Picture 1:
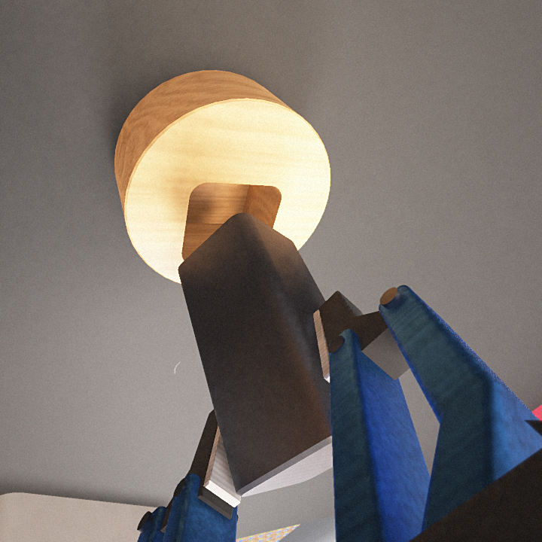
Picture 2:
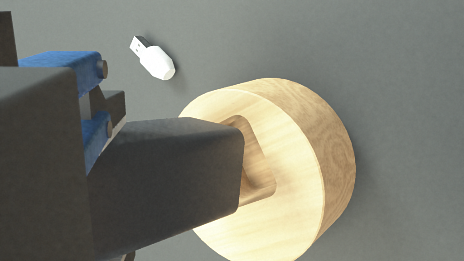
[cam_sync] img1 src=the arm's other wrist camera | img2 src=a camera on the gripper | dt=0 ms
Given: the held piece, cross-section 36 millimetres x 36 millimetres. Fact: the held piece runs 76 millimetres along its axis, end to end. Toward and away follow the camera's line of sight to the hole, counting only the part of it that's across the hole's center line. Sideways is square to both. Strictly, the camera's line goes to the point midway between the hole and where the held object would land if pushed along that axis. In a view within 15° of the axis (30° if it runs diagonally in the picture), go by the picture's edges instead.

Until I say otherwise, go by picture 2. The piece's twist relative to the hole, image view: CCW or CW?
CW
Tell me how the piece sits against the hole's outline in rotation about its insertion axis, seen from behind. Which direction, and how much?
Clockwise, 31 degrees
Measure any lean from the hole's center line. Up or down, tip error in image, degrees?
Down 9°
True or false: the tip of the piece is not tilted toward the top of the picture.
True
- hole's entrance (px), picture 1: [232, 226]
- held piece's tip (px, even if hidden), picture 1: [238, 256]
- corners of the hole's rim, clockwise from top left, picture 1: [191, 181], [285, 186], [262, 261], [179, 265]
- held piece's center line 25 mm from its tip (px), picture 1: [259, 308]
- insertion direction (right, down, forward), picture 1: [-0.40, -0.62, 0.68]
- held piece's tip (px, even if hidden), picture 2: [209, 163]
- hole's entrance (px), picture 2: [230, 165]
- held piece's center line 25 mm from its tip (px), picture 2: [164, 173]
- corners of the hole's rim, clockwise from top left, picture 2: [185, 140], [243, 109], [281, 192], [218, 214]
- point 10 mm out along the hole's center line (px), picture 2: [216, 171]
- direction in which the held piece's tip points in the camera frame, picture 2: [0.63, -0.09, 0.77]
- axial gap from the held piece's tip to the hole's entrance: 14 mm
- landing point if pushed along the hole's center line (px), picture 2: [228, 154]
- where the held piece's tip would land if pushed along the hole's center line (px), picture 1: [227, 235]
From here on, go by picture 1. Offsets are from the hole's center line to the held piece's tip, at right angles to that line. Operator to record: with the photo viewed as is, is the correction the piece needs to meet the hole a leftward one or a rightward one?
Rightward
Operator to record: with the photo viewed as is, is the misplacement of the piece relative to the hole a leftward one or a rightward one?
Leftward
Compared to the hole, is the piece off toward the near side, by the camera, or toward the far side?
Toward the far side, 3 mm.
